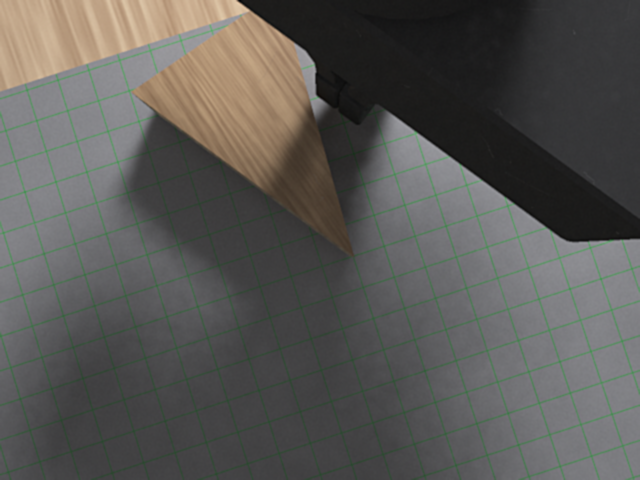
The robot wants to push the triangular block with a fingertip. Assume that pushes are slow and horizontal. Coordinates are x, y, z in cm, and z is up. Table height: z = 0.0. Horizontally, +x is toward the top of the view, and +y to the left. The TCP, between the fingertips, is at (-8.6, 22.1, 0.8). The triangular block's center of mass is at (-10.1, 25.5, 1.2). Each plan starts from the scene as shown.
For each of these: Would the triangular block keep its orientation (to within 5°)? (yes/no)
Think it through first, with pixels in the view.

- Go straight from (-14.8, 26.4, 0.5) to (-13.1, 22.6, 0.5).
Center of mass: (258, 121)
Path: (233, 260) to (345, 212)
Looking along the push, its line passes 3.9 cm right of the center of mass.
Pushing on the right turns it counterclockwise.
Answer: no

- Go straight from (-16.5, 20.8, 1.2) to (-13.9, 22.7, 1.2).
Center of mass: (258, 121)
Path: (398, 312) to (342, 235)
The line of the push goes through the center of mass.
That leaves almost no lever to turn it.
Answer: yes
